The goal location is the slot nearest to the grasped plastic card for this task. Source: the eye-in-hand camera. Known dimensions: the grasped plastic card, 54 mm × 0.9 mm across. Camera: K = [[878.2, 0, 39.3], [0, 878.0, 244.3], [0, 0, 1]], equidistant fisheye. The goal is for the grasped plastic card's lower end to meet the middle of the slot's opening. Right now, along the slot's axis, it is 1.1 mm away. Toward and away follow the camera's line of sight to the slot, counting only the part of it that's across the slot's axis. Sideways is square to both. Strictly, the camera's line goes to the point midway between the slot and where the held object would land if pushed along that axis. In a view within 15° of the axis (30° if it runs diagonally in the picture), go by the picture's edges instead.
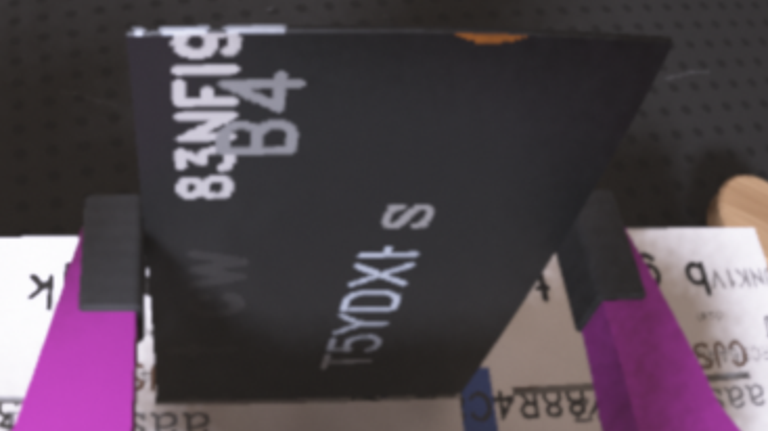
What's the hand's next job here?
It's lined up and straight, so slide it straight in.
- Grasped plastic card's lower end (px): [312, 396]
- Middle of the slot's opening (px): [311, 398]
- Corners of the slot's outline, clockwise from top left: [159, 396], [455, 390], [456, 398], [159, 405]
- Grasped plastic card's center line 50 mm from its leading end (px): [363, 241]
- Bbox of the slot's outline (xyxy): [159, 390, 456, 405]
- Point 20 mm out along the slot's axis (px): [328, 350]
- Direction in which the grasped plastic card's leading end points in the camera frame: [0.14, 0.53, 0.84]
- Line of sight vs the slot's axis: 23°
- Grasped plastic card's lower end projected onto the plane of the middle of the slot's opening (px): [311, 399]
